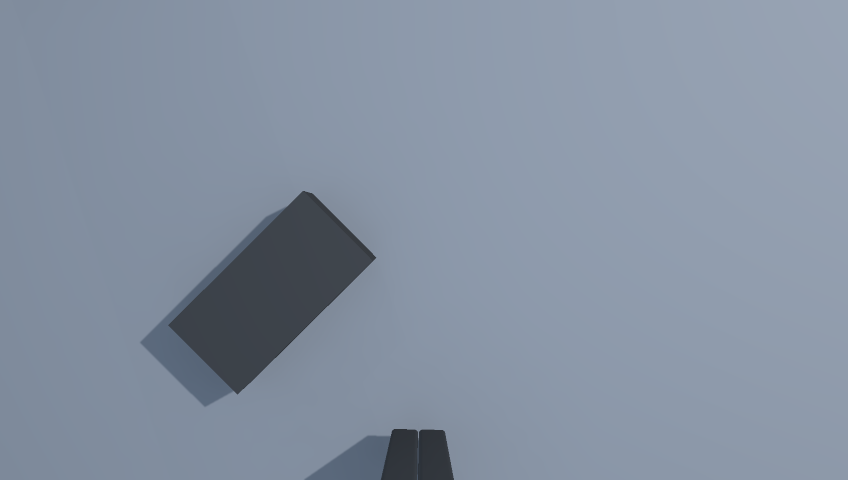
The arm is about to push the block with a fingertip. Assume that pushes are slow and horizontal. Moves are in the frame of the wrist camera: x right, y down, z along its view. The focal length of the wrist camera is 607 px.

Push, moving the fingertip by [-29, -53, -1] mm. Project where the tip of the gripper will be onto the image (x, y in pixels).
[299, 243]

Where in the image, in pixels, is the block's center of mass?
[276, 290]

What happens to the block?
It slides, and turns counterclockwise by about 45° (seen from above).

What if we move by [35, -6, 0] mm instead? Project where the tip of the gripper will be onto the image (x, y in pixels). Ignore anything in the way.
[559, 429]

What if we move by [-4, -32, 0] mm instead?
[403, 327]
